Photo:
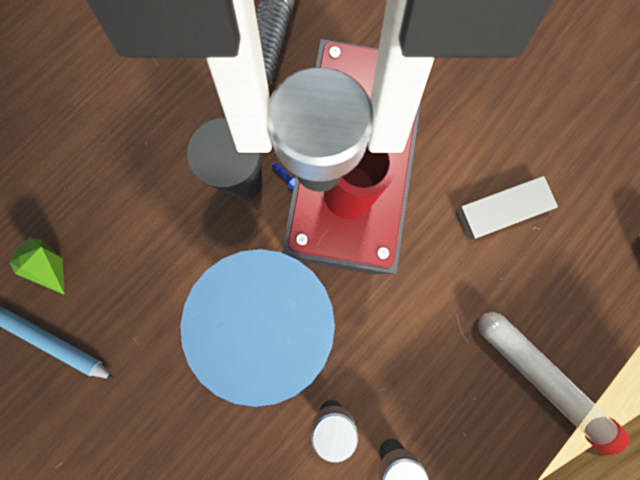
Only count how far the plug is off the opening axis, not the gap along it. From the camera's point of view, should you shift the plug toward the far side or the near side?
The far side
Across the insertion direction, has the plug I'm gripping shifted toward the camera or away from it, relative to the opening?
It has shifted toward the camera.
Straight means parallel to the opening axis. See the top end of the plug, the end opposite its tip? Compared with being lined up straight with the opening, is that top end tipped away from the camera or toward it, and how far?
Away from the camera, 4.1 degrees.
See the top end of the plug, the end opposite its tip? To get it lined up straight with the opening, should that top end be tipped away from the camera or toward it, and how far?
Toward the camera, 4.1 degrees.
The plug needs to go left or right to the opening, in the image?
Right
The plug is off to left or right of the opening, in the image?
Left
